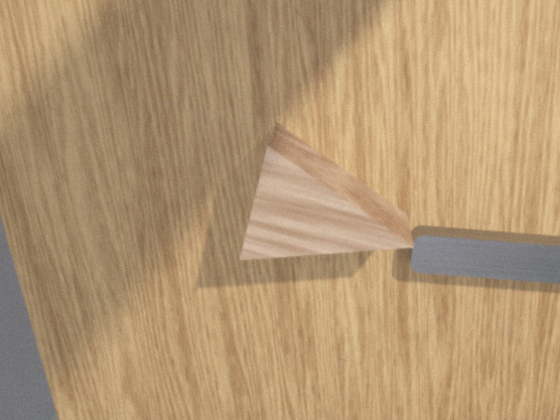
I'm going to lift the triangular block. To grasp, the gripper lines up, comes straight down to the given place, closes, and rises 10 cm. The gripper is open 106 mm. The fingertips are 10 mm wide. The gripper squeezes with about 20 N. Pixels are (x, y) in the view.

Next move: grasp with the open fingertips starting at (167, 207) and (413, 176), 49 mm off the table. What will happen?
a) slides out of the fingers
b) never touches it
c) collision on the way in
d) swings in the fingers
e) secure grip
b
